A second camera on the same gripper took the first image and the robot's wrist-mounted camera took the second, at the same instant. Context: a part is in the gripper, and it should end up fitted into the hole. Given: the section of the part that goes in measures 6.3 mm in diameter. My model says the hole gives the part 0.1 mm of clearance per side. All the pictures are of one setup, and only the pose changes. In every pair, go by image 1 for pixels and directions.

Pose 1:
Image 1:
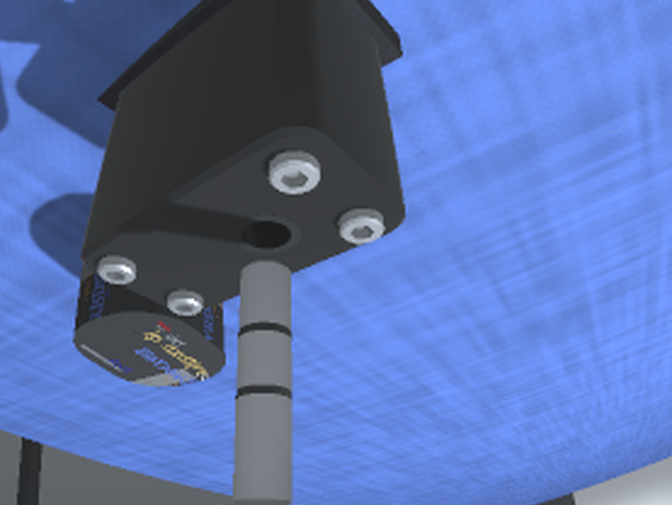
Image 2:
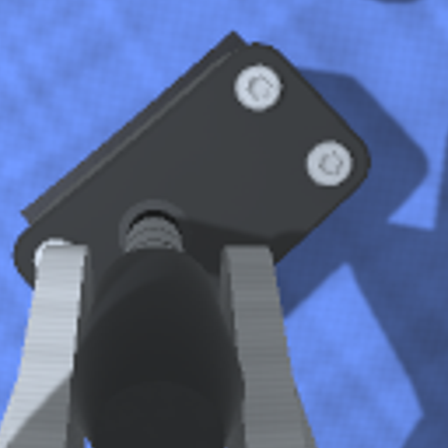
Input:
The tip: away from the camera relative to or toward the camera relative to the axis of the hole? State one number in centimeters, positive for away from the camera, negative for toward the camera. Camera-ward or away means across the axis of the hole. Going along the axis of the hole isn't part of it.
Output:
0.0
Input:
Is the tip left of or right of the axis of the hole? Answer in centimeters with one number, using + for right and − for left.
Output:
0.0

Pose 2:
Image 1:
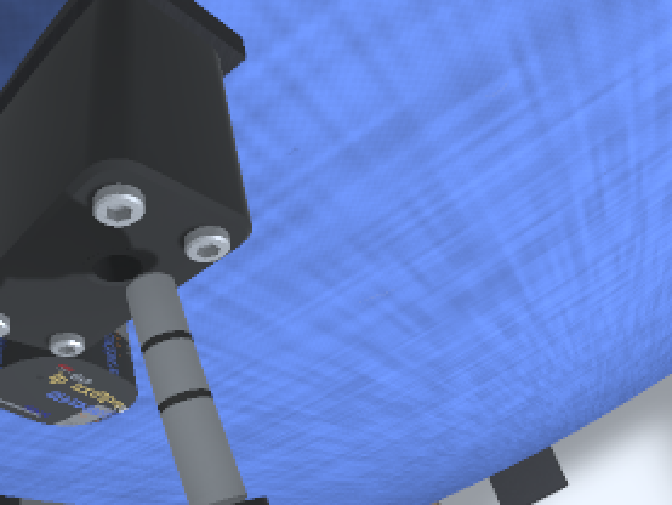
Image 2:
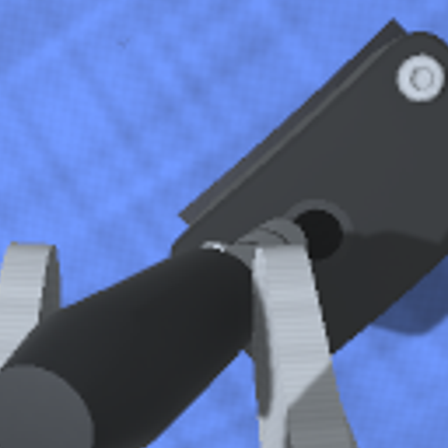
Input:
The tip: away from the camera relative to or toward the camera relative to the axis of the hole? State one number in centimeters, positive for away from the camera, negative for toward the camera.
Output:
-0.1
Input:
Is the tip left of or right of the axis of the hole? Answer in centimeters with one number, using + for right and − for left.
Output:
0.4
